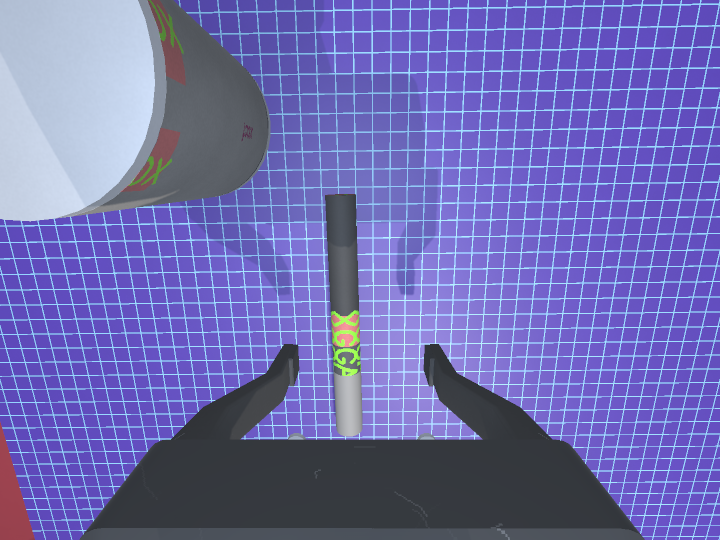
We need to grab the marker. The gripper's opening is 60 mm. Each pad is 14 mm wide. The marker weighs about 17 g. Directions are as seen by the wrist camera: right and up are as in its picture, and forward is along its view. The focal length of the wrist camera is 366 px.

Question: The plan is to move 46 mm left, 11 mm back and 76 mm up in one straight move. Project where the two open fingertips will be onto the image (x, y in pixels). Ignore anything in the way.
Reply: (193, 194) and (326, 194)

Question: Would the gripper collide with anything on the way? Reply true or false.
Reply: true

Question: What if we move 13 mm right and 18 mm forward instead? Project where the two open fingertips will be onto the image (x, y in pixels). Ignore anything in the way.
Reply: (328, 348) and (442, 348)

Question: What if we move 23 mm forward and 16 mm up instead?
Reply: (306, 317) and (416, 317)

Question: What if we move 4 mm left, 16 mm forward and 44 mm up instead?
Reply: (295, 265) and (410, 265)

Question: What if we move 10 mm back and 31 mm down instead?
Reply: (295, 431) and (427, 431)

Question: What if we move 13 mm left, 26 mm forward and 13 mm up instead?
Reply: (283, 321) and (392, 321)

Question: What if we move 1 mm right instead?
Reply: (301, 356) and (426, 356)

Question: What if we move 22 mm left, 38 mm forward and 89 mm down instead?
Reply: (271, 493) and (374, 494)
